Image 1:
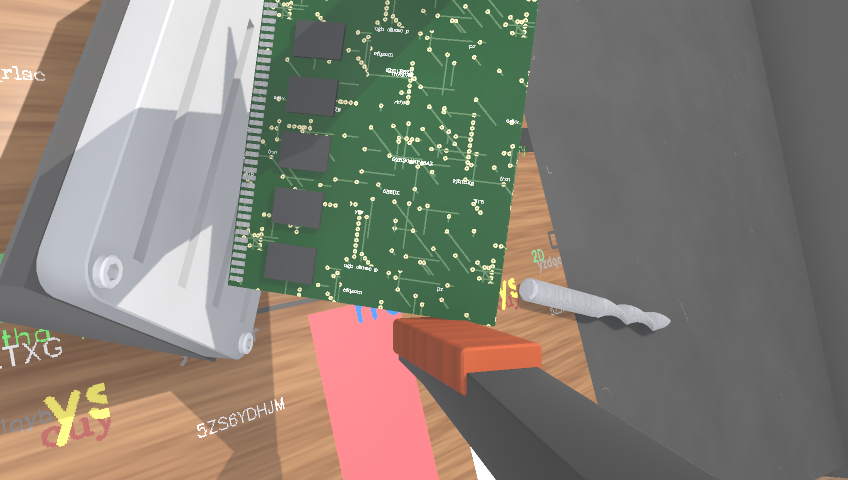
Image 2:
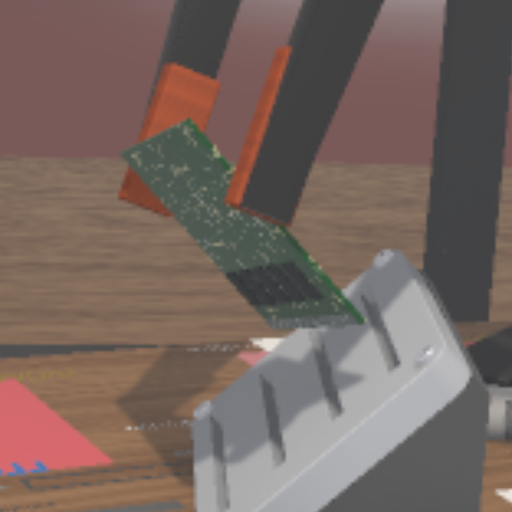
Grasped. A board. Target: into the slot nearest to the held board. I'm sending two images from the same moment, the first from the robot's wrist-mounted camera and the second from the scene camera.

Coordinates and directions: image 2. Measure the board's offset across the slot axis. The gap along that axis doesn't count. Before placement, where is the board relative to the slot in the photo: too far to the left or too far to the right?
It's too far to the right.
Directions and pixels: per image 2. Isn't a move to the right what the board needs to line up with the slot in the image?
No
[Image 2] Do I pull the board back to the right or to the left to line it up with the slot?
left
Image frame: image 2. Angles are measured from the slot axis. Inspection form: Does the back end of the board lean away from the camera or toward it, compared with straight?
The back end leans 4° away from the camera.
